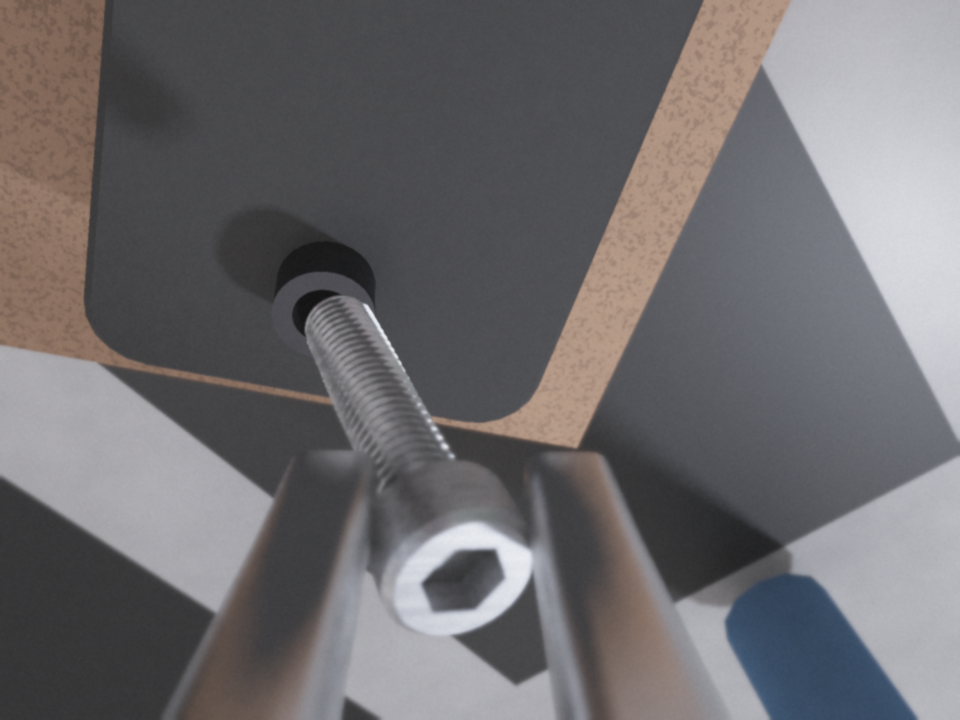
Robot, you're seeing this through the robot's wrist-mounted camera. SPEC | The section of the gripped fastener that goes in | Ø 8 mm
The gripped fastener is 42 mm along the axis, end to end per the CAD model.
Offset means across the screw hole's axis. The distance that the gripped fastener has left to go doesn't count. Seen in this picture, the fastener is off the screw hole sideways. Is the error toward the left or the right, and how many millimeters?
Toward the right, 1.9 mm
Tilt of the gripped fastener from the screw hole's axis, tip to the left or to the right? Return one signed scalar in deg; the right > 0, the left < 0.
-14
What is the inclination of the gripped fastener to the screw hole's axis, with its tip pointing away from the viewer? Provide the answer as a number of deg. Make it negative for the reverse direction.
6
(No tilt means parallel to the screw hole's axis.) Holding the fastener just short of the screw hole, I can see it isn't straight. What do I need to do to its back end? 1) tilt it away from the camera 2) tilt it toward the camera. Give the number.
1
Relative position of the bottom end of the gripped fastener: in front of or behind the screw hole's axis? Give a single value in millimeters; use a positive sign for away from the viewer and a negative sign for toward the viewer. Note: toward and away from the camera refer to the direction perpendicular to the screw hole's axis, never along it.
-9.6
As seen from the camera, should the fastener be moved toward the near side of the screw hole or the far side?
far
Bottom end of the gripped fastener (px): [338, 325]
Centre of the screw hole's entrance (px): [323, 316]
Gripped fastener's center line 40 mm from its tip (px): [454, 560]
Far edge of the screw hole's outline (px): [322, 342]
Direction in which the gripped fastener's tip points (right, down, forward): [-0.35, -0.48, 0.80]
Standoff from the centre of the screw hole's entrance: 16.6 mm
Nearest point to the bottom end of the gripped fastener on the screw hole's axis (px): [317, 391]
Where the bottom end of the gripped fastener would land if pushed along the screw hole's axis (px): [342, 254]
